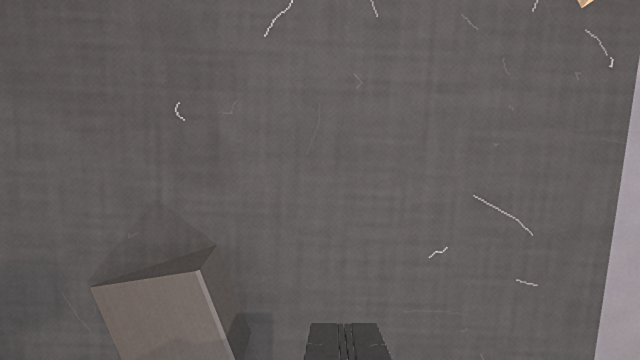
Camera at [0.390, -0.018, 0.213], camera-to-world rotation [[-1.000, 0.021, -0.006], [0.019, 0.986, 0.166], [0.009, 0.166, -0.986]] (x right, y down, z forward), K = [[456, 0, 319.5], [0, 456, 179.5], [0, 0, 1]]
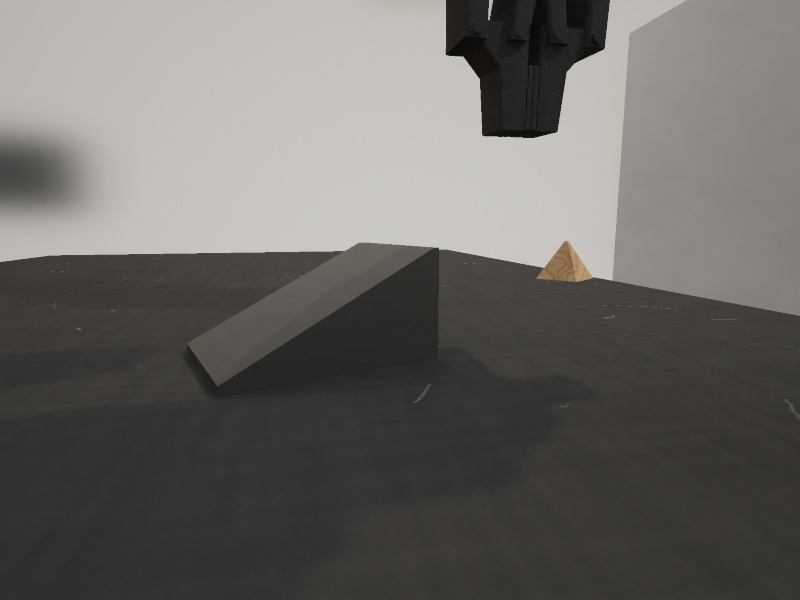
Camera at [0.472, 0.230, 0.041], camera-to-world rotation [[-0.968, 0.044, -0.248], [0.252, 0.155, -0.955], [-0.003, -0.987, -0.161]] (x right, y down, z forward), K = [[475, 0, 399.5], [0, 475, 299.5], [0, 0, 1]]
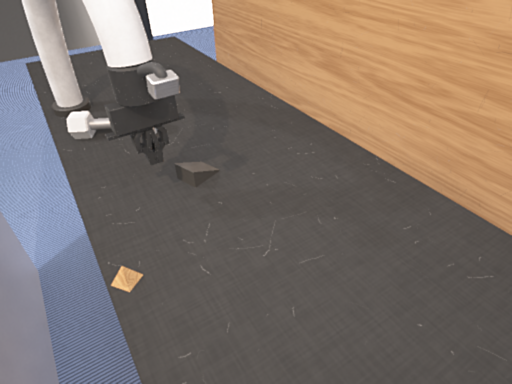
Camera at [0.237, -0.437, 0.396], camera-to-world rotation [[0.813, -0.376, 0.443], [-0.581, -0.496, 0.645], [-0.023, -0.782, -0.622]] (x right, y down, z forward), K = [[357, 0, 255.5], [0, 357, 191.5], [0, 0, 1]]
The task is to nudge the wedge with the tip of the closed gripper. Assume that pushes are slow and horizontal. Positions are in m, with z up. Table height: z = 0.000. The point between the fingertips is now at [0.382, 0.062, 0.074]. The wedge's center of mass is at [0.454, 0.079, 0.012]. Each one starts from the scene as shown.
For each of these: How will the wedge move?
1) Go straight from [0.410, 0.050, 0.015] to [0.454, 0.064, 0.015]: It slides, and turns counterclockwise by about 35° (seen from above).
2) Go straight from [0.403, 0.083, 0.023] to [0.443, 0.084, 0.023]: It slides, and turns clockwise by about 20° (seen from above).
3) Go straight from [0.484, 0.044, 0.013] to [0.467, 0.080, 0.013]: It slides, and turns counterclockwise by about 25° (seen from above).
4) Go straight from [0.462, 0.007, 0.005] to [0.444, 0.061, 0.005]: It slides, and turns clockwise by about 30° (seen from above).
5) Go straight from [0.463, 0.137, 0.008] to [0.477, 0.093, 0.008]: It slides, and turns clockwise by about 35° (seen from above).
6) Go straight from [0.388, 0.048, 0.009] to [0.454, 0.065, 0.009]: It slides, and turns counterclockwise by about 40° (seen from above).
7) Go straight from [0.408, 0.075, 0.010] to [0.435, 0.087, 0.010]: It slides, and turns clockwise by about 30° (seen from above).
